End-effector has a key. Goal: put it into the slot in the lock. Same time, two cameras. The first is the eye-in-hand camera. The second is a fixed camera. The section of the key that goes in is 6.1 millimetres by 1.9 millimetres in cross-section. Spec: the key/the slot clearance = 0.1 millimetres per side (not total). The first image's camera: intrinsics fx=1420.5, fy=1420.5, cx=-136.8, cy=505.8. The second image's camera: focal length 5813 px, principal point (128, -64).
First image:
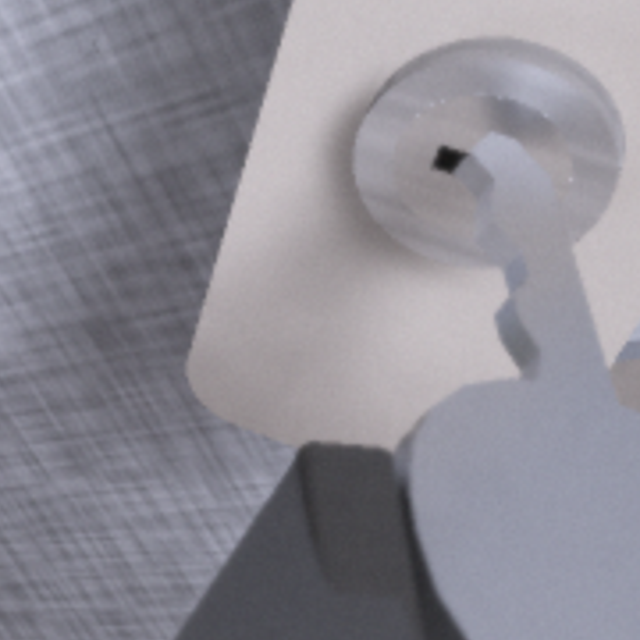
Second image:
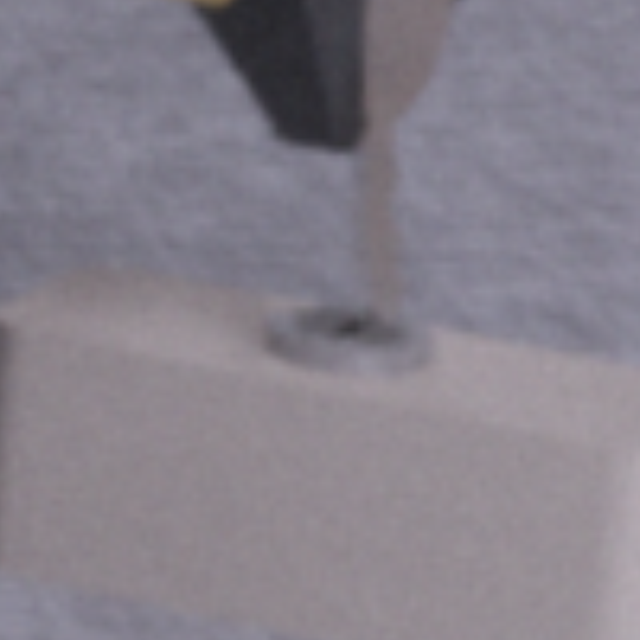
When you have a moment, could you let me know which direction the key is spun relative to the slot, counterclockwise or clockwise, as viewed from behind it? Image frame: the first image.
Clockwise

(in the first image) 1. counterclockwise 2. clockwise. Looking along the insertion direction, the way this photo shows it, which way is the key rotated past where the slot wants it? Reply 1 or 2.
2

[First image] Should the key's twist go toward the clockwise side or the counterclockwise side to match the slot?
counterclockwise

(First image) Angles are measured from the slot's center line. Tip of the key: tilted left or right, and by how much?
Left by 22°

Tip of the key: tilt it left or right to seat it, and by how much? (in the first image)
Right by 22°

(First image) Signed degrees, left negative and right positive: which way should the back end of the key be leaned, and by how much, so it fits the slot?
-22°

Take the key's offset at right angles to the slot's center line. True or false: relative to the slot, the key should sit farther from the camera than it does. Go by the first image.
True

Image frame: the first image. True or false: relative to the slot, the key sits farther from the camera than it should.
False

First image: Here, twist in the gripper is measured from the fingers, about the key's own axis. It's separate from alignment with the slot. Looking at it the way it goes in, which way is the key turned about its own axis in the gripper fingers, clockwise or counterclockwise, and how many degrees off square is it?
15° clockwise

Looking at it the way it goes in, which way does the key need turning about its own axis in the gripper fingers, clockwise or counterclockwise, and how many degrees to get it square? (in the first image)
15° counterclockwise

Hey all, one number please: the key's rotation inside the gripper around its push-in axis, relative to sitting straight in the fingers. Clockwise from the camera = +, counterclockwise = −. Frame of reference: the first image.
15°
